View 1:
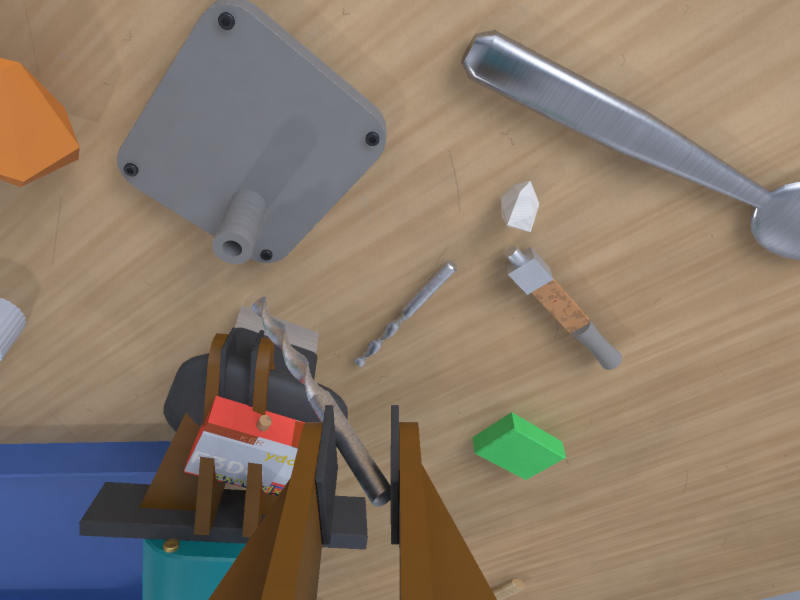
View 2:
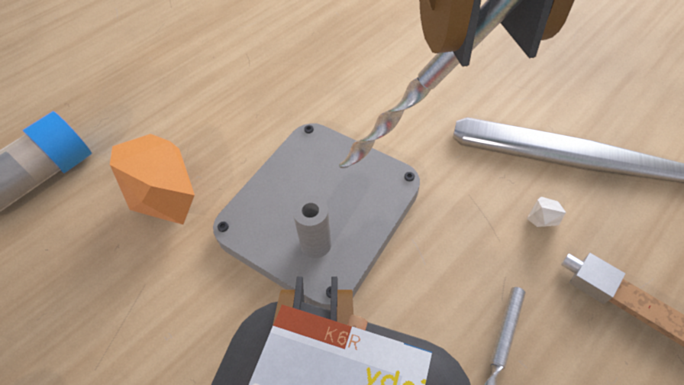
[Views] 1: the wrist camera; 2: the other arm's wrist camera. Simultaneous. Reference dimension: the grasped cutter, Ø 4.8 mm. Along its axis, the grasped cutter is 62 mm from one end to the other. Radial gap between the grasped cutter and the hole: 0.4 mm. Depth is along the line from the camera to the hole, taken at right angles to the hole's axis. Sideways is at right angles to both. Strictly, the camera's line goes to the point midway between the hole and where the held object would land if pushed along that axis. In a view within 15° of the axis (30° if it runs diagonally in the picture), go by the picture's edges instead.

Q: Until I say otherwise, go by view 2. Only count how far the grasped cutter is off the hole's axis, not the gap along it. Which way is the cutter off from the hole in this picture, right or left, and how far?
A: Right, 11.5 mm
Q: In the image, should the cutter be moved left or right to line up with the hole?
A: Left
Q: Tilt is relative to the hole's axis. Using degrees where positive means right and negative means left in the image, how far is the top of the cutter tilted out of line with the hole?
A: 33°
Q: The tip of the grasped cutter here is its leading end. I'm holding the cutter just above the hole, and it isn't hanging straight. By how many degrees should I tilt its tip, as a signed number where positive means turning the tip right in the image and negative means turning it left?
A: 33°
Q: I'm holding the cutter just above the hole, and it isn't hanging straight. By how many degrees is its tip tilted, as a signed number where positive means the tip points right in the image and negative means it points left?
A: -33°
